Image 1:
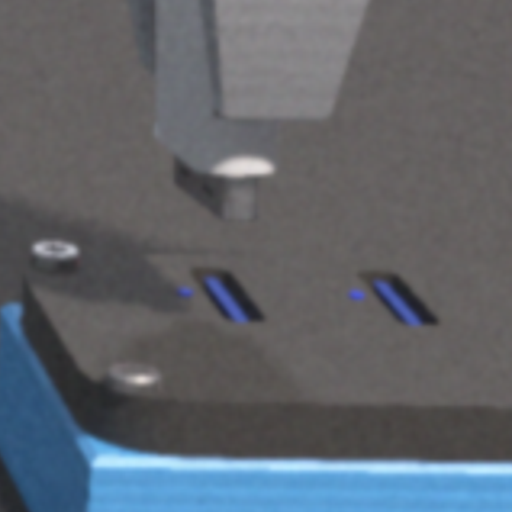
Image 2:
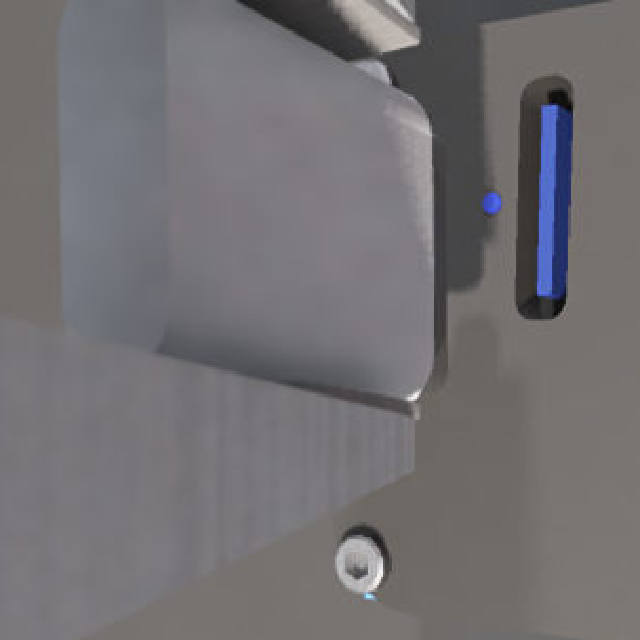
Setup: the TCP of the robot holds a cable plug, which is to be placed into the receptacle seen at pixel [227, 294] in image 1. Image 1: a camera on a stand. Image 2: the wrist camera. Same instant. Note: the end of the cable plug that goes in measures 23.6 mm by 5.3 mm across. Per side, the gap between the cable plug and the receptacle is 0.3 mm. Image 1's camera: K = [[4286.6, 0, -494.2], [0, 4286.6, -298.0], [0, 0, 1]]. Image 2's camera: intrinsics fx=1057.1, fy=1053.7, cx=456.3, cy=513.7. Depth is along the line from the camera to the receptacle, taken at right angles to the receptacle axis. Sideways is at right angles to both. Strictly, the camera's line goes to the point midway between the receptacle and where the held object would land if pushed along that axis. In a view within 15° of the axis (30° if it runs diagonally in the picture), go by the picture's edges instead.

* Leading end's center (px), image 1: (215, 201)
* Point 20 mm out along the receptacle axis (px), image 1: (237, 150)
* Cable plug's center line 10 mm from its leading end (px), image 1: (215, 126)
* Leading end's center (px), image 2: (424, 266)
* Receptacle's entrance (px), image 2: (543, 199)
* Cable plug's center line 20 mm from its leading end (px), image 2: (276, 220)
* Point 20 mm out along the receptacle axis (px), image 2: (443, 157)
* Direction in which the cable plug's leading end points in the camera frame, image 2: [0.53, -0.02, 0.85]
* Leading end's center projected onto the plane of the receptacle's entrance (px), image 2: (501, 284)
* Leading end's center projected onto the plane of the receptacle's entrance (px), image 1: (207, 312)
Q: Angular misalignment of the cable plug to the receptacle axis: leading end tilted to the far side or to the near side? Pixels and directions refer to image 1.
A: Near side
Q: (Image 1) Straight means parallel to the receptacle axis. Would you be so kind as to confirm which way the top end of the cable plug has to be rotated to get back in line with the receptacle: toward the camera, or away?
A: Toward
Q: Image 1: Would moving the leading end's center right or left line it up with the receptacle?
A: Right
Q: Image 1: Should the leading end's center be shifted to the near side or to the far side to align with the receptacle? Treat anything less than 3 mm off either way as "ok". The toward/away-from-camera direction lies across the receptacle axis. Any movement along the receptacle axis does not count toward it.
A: Far side
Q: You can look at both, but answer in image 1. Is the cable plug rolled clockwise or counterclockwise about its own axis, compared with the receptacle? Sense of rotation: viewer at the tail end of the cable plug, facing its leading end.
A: Counterclockwise
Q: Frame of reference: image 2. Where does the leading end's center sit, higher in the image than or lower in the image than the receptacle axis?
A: Lower
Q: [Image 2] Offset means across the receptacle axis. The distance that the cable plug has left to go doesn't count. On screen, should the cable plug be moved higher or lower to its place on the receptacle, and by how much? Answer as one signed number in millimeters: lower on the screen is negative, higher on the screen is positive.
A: +9.4 mm
